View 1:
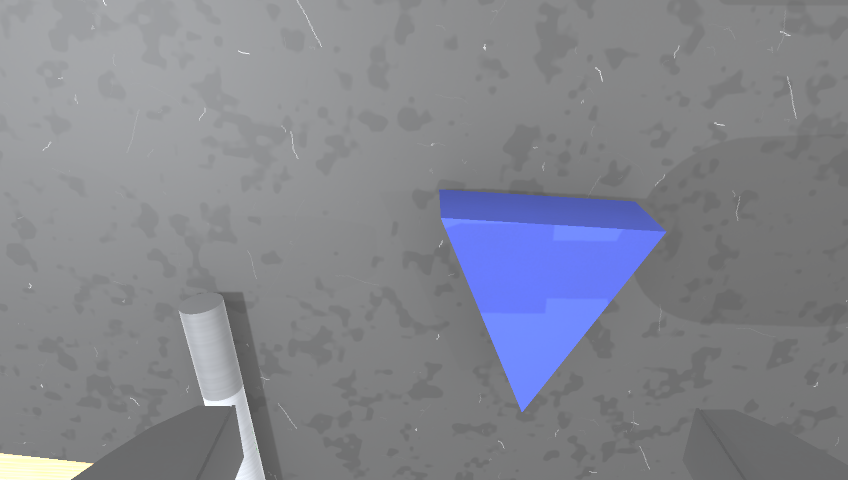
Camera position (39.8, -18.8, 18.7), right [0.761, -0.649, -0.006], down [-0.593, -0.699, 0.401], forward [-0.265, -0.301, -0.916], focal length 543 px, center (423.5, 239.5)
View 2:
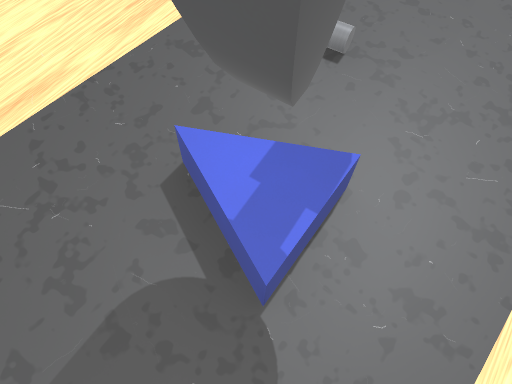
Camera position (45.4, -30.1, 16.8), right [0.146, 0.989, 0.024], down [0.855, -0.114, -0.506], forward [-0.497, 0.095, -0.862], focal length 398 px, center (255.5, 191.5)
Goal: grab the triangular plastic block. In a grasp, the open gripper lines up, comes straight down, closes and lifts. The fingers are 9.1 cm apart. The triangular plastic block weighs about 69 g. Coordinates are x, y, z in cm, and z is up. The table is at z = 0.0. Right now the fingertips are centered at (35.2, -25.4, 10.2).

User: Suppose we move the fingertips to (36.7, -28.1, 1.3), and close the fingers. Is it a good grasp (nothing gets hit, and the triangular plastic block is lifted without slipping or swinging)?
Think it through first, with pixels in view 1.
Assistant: Open fingertips: (402, 277) and (655, 278)
Their height above the table: 1.3 cm
Way in: clear.
The fingers overlap it by 1.5 cm from their tips.
Width at the pads: 5.3 cm
Once gripped, the pads press on it about 25° from head-on.
Weight: about 69 g
Center of mass: (534, 274), 0.2 cm horizontally from the middle of where it's gripped
The pads can hold that.
Answer: Yes

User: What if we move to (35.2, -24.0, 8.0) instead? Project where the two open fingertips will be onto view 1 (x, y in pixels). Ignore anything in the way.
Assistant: (225, 329) and (617, 331)

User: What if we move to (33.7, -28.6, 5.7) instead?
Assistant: (334, 410) and (634, 412)
